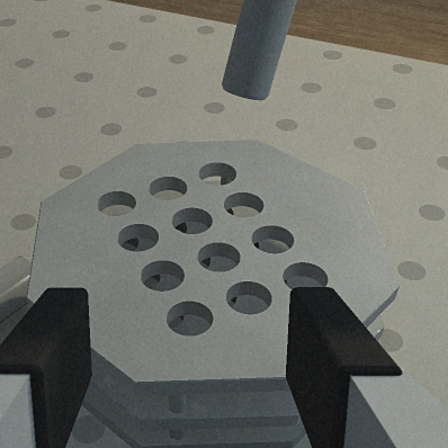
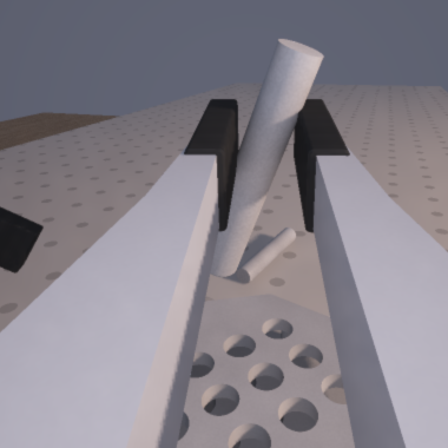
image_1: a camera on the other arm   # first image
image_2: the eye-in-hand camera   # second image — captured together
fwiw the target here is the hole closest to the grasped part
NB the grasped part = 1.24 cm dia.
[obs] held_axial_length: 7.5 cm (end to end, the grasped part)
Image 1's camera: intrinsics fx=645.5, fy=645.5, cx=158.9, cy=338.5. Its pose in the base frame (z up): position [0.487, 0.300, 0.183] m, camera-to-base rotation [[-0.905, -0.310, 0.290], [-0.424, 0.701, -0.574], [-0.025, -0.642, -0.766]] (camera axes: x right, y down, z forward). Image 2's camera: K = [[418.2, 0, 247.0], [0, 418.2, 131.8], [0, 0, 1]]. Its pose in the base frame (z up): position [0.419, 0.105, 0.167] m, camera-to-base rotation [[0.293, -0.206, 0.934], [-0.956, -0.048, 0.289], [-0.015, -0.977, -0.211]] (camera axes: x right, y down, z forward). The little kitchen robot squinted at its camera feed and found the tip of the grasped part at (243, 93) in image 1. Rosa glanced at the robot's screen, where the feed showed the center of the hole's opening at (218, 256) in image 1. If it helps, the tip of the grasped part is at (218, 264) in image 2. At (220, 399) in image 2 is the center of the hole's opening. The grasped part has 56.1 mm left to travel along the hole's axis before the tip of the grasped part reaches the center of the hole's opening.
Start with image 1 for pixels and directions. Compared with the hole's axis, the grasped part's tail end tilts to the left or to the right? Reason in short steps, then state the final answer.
Tip at (243, 93)
10 mm back along its center line: (255, 52)
If it were straight, that would be at (247, 55)
The difference has a component of 8.3 px to the right
At about 4.08 px/mm, that's 8.3 / 4.08 = 2.0 mm
Its tail end leans asin(2.0 / 10) = 12° that way, so its tip points to the left
So: Right
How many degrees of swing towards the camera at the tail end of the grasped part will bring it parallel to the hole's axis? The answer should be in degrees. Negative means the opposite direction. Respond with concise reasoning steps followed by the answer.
If it were straight, the grasped part would be seen about 61° from end-on
It's seen about 80° from end-on
Its tail end leans 80 - 61 = 19° further from the camera, so its tip points nearer to the camera
So: 19
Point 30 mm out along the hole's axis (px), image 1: (223, 179)
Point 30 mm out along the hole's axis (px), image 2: (218, 326)
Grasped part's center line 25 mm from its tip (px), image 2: (241, 202)
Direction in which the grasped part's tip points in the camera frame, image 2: [-0.31, 0.87, 0.39]
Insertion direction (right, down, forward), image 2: [0.01, 0.98, 0.21]
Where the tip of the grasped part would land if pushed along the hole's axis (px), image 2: (222, 408)
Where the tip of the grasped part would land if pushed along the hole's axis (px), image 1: (230, 255)
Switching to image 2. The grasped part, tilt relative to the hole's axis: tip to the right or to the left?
Left
